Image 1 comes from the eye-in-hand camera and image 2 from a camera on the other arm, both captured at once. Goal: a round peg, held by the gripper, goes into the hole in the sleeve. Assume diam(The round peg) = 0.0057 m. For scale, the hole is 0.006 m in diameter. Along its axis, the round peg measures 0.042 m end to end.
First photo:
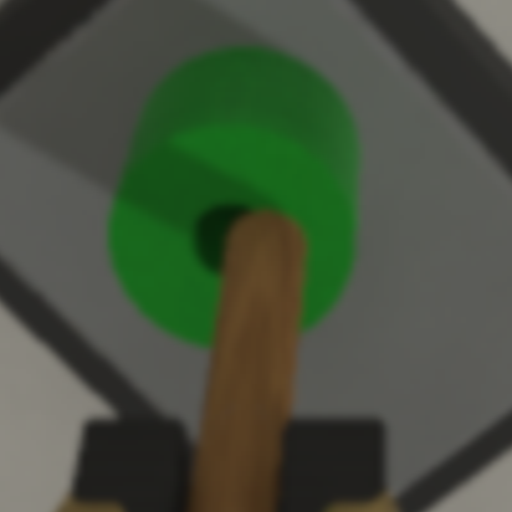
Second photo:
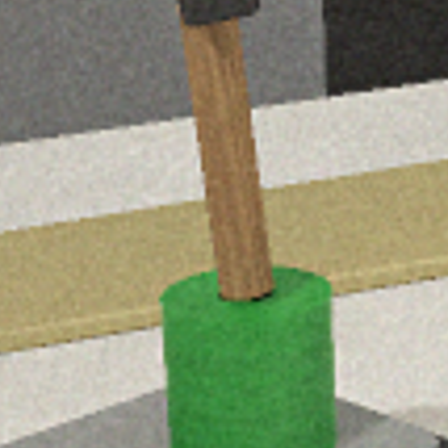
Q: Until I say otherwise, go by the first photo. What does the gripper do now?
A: Tilt the round peg's rear end 5 degrees toward the camera, pivoting on its tip. Move the round peg 2.6 mm left and 0.7 mm away from the camera. Then slide it straight in.
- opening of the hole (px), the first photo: (232, 241)
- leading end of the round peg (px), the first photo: (267, 245)
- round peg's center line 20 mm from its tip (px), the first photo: (248, 399)
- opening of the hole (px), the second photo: (245, 293)
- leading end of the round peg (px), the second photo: (247, 289)
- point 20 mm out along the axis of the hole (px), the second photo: (235, 101)
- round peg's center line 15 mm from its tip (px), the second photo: (226, 146)
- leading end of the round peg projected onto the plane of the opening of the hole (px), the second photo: (247, 301)
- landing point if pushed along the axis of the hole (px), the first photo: (268, 237)
